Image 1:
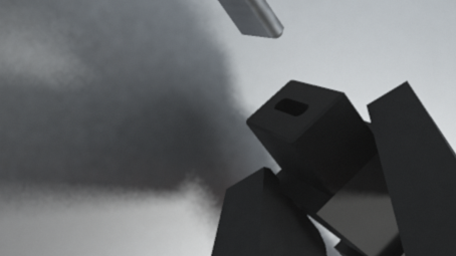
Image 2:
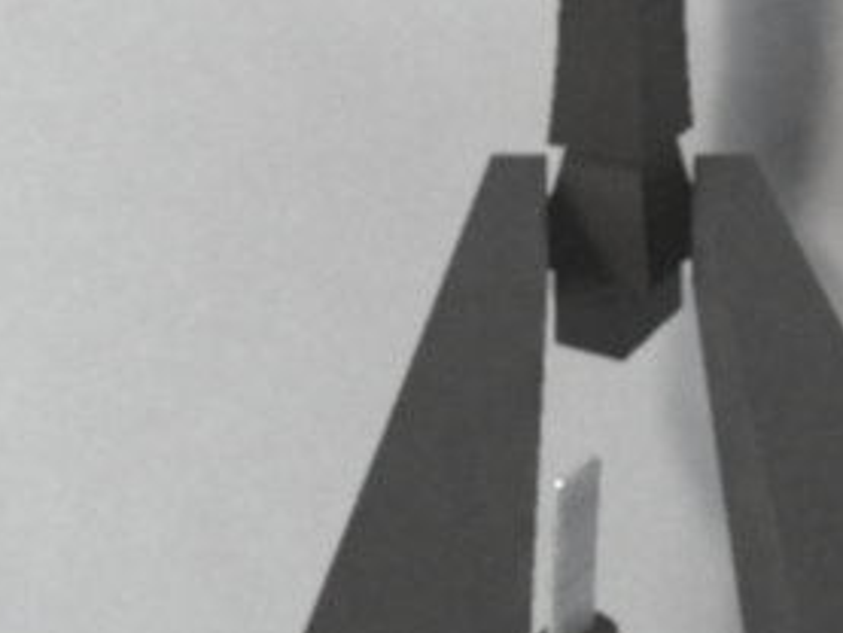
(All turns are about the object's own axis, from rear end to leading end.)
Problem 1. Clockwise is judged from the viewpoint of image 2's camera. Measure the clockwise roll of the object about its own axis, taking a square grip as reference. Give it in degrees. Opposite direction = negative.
29

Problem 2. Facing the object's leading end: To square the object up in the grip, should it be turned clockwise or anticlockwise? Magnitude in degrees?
29° clockwise

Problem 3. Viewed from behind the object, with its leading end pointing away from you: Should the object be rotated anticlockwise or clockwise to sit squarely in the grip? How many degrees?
29° anticlockwise
